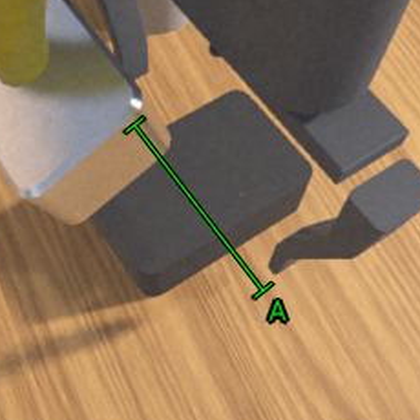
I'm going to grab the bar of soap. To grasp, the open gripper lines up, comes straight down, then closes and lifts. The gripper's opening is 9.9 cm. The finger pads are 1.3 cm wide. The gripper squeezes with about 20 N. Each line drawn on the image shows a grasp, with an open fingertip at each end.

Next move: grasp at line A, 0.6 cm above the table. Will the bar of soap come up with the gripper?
Yes.
